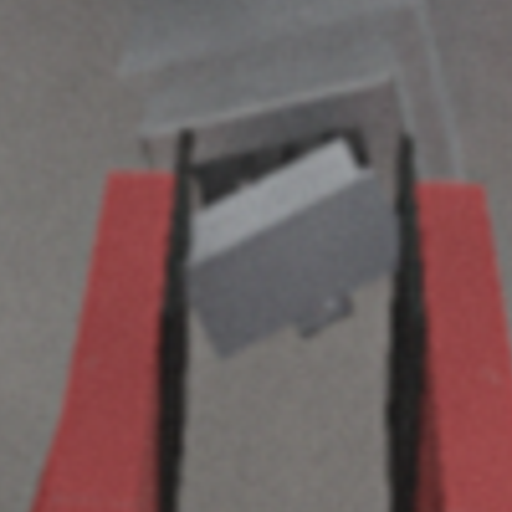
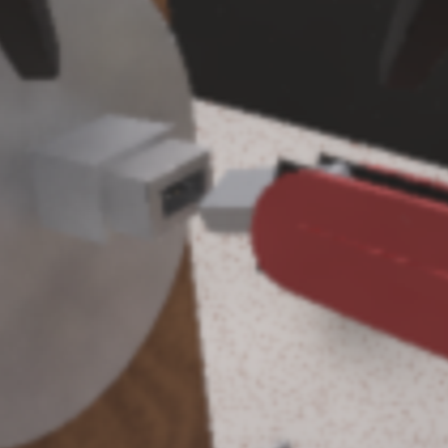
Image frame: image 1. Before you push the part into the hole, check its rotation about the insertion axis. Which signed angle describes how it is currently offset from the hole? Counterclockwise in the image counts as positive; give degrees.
+13°

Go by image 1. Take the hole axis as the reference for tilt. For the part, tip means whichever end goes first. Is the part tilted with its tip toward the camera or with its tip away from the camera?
It's tilted 11° with its tip away from the camera.

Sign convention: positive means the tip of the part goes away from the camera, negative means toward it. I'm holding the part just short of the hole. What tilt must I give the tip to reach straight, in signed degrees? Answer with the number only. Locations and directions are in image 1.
-11

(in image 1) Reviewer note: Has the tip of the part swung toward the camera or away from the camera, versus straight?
The tip has swung 11° away from the camera.

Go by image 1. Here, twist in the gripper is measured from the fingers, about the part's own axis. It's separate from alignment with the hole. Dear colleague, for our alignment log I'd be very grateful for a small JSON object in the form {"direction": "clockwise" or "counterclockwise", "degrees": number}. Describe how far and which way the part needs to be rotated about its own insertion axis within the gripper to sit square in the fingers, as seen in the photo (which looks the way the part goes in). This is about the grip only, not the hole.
{"direction": "clockwise", "degrees": 30}

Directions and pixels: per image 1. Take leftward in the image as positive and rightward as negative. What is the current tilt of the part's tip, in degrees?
3°

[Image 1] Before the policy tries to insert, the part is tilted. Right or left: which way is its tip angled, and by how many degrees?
Left, 3 degrees

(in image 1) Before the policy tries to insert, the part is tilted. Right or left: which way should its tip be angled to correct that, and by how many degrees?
Right, 3 degrees
